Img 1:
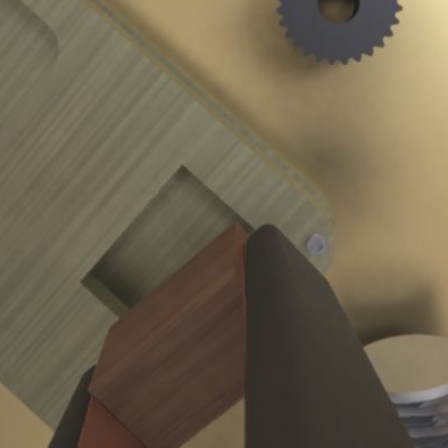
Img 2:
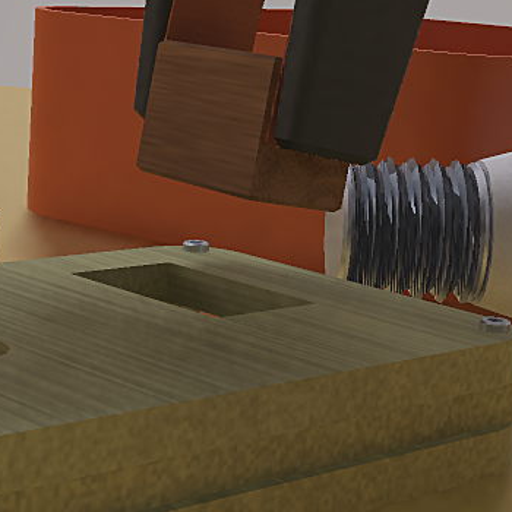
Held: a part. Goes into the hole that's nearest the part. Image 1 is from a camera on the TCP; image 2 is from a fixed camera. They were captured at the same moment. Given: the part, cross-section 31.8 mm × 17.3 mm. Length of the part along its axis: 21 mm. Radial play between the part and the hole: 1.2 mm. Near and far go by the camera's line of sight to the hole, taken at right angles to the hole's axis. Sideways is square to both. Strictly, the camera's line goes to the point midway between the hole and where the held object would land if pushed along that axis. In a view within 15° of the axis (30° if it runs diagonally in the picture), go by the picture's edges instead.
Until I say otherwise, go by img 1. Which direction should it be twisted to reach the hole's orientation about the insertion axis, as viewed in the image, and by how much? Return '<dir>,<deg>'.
counterclockwise,7.5
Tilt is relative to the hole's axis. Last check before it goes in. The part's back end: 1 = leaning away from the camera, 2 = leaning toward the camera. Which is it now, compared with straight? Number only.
1
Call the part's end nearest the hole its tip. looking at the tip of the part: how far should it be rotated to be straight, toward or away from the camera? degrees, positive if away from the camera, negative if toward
+3.0°
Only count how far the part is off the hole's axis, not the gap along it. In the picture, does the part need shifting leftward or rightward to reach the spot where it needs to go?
It needs shifting leftward.
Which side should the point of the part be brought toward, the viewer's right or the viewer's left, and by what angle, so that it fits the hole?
The viewer's right, 8.5°
